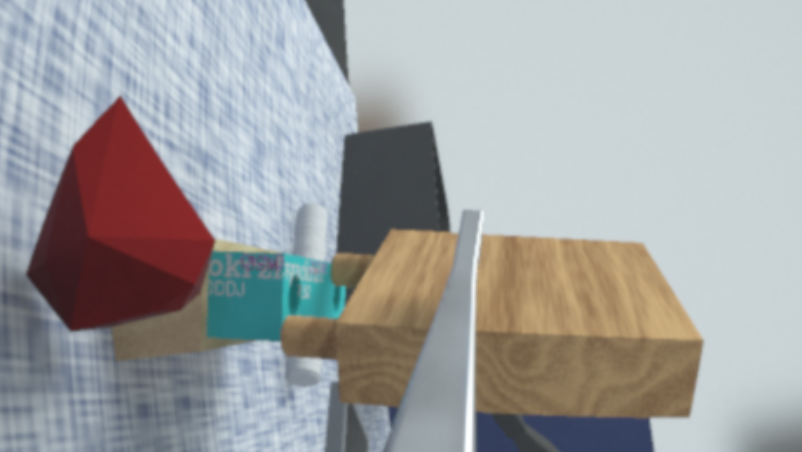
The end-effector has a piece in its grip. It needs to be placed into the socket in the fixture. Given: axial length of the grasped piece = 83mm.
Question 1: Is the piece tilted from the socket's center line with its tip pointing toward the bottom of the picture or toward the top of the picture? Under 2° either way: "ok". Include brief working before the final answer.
Tip at [312, 298]
50 mm back along its center line: [525, 310]
If it were straight, that would be at [525, 307]
The difference has a component of 3.5 px toward the bottom of the picture
At about 4.35 px/mm, that's 3.5 / 4.35 = 0.8 mm
Its tail end leans asin(0.8 / 50) = 1° that way, so its tip points toward the top of the picture
Final answer: ok
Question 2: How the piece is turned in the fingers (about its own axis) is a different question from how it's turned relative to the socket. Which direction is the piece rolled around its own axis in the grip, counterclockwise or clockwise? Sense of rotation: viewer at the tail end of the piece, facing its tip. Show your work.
Across its tip, its midline runs from [311, 282] to [313, 314]
Square in the fingers, that would run from [309, 286] to [315, 310]
So it's rolled about 26° clockwise
Final answer: Clockwise
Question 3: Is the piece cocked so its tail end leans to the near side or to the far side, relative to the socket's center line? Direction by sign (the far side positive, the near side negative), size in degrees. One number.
0
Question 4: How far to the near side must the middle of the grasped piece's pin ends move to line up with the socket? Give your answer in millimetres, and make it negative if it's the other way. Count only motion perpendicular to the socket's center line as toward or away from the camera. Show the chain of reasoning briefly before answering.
Tip at [312, 298], socket at [318, 297]
Gap along the axis ≈ 1.8 mm
Pushed straight in, it lands at [305, 298]
Its miss has a component of 13.8 px to the near side
Scale that way ≈ 1.06 px/mm
Offset = 13.8 / 1.06 = 13.0 mm
Final answer: -13.0
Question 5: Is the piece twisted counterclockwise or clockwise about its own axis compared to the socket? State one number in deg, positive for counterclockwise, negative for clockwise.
21
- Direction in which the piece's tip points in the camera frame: [-1.00, -0.05, -0.01]
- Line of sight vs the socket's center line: 75°
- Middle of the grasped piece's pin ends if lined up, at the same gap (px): [325, 297]
